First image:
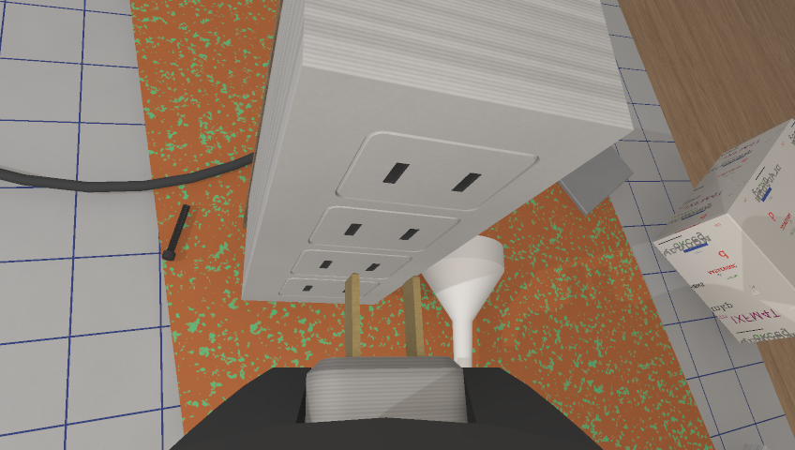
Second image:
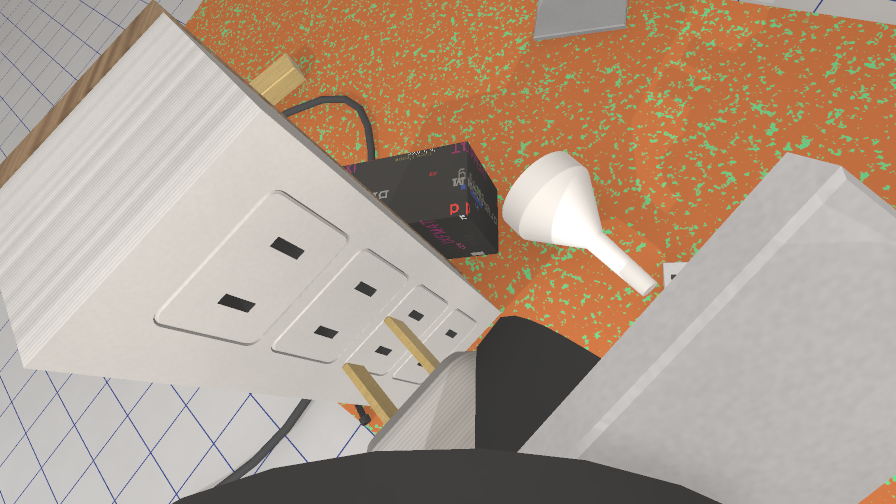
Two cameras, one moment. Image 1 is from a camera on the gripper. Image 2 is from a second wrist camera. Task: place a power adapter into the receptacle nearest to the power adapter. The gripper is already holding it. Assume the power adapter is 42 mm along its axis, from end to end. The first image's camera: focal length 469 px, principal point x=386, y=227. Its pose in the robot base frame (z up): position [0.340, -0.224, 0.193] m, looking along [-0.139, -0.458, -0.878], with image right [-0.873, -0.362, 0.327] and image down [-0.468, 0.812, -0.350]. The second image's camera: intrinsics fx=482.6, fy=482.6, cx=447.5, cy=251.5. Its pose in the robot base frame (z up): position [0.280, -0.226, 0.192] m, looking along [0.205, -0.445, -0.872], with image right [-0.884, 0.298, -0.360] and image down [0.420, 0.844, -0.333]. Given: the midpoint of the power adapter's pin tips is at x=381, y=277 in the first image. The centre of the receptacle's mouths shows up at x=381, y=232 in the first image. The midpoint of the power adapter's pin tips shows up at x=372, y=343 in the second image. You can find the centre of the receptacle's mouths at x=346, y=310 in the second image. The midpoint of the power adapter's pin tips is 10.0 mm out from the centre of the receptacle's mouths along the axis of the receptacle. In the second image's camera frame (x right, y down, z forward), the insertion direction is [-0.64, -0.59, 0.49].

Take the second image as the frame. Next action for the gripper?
Roll the power adapter 2.1° clockwise, as seen from its tail end. Then push it straight in.

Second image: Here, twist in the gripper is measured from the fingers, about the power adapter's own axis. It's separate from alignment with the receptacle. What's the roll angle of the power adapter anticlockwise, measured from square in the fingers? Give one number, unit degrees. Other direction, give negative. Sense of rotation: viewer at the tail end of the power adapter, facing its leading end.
-17.0
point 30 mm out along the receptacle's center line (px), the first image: x=386, y=379
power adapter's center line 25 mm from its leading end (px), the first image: x=386, y=407
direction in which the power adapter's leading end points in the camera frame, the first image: [-0.04, -0.93, 0.36]
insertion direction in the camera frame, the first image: [-0.04, -0.93, 0.36]
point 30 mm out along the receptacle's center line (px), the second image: x=432, y=415
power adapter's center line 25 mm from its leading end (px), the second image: x=449, y=437
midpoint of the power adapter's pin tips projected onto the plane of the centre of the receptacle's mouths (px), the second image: x=346, y=311
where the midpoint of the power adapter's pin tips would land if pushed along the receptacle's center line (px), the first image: x=380, y=232

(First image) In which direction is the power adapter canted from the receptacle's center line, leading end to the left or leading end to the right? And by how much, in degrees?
0.0°
